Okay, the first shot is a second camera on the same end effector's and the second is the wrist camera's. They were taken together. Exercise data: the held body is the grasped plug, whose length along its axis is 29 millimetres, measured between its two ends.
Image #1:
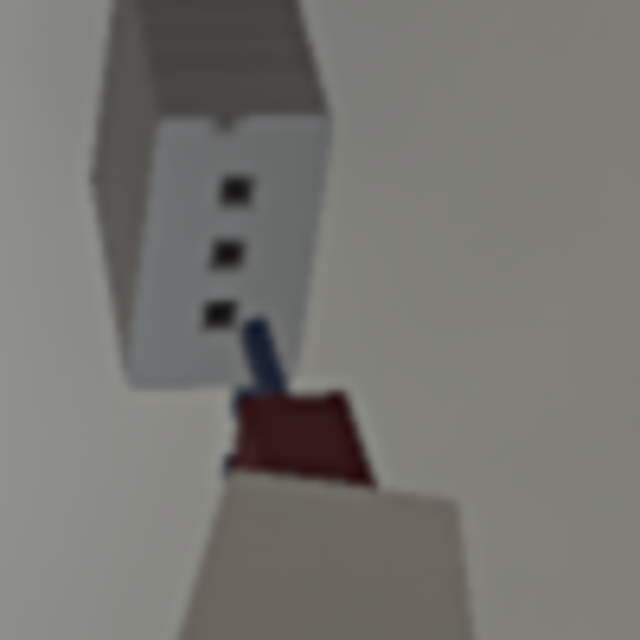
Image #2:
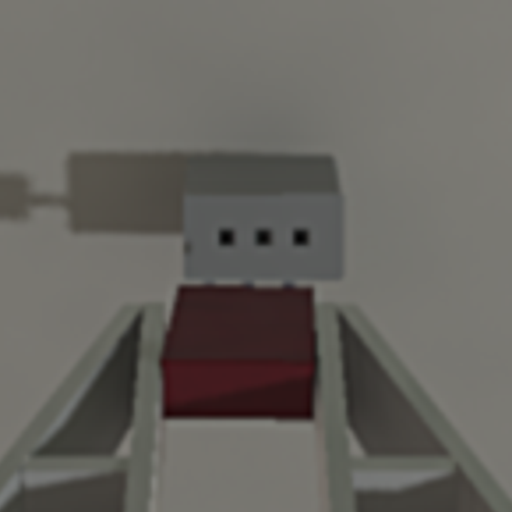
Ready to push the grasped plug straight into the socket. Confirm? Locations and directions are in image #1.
No. Swing the grasped plug's back end 2.6° left, pivoting on its tip. Move the grasped plug 0.0007 m right and 0.0017 m to the far side. Then push it straight in.

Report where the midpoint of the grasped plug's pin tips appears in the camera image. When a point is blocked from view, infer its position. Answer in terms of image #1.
[244, 396]

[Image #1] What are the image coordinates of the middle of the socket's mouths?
[228, 254]

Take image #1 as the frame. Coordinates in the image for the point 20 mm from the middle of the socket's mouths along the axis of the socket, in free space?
[294, 545]

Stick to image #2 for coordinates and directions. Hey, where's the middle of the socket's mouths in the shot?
[263, 237]

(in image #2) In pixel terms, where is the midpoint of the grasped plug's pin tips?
[248, 288]

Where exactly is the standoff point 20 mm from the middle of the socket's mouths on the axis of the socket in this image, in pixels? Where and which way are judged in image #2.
[266, 302]

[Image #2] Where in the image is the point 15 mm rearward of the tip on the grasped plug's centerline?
[243, 336]

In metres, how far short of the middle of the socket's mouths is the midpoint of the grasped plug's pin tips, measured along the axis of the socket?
0.0121 m

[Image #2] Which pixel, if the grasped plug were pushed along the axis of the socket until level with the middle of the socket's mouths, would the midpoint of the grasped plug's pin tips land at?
[248, 250]

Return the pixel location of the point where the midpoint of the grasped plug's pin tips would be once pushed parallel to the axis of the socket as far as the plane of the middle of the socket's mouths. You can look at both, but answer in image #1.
[207, 228]
